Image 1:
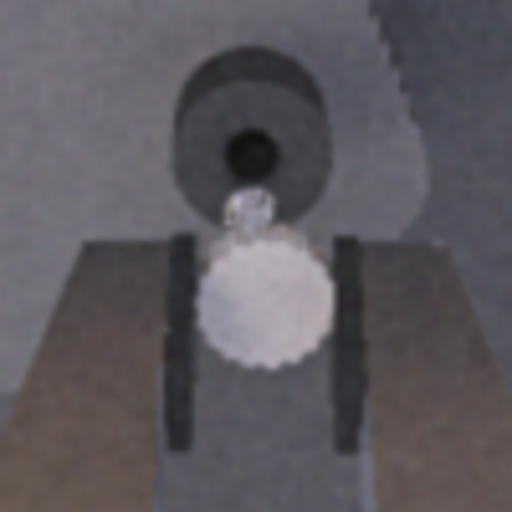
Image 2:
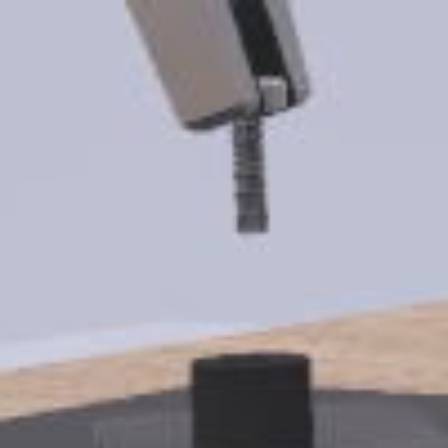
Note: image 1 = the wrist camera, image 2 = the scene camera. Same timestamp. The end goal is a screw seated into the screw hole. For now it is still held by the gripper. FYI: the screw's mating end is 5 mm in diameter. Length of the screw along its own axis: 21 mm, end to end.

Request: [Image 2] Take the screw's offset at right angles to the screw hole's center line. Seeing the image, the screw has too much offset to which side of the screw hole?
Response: The right
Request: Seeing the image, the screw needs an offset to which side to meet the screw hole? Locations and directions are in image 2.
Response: The left
